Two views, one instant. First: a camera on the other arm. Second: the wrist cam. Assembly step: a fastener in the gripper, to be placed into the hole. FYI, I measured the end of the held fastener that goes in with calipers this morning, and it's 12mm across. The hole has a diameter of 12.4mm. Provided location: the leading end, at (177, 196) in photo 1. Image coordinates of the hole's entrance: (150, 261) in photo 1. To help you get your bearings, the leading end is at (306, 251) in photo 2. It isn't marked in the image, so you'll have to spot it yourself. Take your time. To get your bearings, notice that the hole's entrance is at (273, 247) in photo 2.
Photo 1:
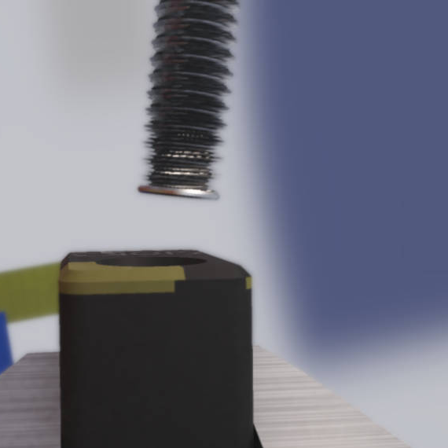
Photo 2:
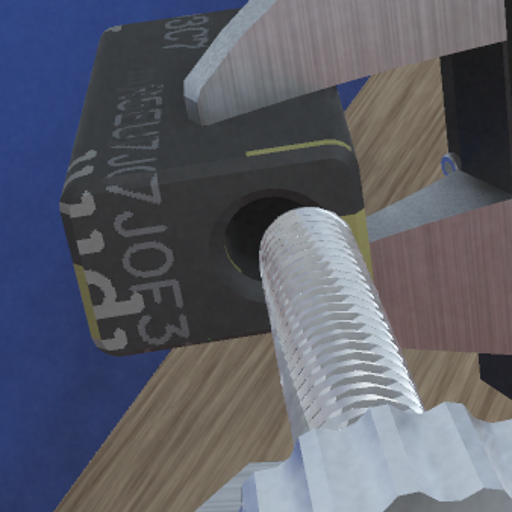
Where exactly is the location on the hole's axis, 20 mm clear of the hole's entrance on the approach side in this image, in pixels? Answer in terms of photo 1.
(148, 122)

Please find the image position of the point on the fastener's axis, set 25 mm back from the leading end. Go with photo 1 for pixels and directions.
(197, 13)

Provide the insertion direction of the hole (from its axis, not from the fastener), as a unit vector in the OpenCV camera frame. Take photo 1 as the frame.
[0.02, 1.00, 0.03]

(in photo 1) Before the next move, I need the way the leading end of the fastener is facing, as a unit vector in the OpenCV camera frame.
[-0.10, 0.99, 0.07]

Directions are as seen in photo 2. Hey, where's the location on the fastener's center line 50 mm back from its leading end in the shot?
(368, 457)

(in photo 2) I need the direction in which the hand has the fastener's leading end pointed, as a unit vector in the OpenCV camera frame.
[-0.15, -0.33, 0.93]

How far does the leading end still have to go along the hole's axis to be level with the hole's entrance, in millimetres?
9.2 mm

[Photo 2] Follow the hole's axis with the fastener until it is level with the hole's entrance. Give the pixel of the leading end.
(301, 218)

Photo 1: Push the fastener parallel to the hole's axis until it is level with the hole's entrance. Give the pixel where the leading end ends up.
(178, 263)

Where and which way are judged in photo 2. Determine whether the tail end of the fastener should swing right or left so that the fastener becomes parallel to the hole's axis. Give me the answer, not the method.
left

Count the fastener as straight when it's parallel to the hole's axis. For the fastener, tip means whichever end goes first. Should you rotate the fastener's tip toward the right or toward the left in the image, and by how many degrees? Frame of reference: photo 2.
Toward the right, 2°

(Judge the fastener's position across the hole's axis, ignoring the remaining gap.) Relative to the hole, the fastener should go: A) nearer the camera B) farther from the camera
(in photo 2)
B

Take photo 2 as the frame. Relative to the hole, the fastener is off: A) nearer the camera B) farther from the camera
A

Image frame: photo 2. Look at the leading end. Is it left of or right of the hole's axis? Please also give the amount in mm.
right, 4.0 mm

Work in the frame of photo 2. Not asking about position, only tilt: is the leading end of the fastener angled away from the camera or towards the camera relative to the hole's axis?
away
